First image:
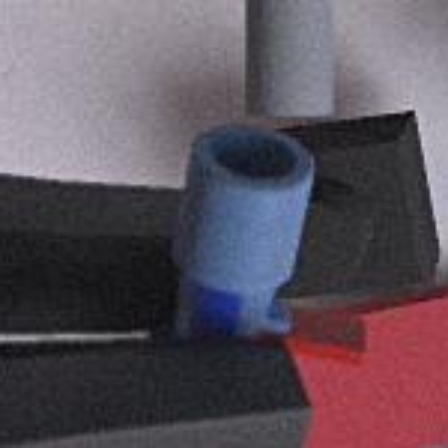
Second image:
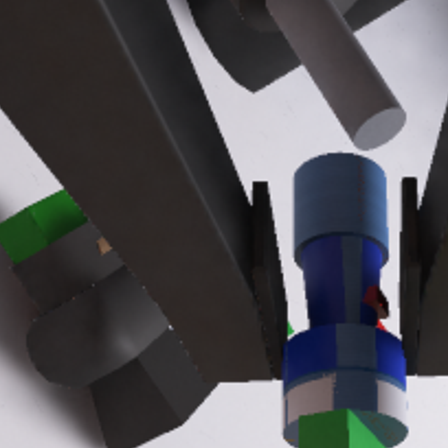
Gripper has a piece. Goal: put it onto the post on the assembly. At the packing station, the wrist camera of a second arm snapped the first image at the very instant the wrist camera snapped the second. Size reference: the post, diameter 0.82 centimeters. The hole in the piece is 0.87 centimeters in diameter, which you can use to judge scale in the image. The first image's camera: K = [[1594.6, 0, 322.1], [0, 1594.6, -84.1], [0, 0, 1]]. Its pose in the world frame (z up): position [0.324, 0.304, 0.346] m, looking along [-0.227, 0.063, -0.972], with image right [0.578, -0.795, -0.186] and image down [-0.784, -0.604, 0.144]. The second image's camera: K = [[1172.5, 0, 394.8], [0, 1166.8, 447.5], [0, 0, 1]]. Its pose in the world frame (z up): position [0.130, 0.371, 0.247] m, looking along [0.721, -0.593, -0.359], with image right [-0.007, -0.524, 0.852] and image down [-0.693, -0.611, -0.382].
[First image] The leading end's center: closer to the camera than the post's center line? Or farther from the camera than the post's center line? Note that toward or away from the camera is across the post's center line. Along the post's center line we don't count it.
Farther
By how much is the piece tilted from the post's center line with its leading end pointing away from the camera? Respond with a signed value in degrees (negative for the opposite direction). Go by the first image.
-26
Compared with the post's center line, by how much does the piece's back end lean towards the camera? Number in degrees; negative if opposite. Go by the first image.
-26
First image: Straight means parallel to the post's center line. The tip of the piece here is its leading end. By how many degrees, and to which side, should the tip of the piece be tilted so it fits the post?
10° to the left
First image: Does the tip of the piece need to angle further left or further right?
Further left
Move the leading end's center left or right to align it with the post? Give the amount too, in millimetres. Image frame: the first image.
Right, 3.4 mm
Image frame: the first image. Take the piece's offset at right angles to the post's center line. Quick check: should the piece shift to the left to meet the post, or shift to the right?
It should shift to the right.
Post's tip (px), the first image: (288, 113)
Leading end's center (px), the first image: (253, 154)
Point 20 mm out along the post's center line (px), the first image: (288, 332)
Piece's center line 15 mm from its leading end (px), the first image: (227, 281)
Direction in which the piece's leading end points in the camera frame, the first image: [0.19, -0.91, -0.37]
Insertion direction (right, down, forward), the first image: [0.00, -1.00, 0.05]
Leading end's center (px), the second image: (339, 178)
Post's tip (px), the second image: (380, 129)
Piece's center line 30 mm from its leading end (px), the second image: (344, 385)
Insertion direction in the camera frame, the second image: [-0.49, -0.83, 0.27]
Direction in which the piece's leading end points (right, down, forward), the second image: [-0.04, -0.93, 0.36]
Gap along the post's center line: 4.6 mm
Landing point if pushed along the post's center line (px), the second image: (323, 152)
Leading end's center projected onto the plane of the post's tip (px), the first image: (253, 107)
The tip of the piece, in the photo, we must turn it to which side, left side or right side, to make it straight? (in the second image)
left
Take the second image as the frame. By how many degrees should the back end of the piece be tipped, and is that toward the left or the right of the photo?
25°, toward the right.
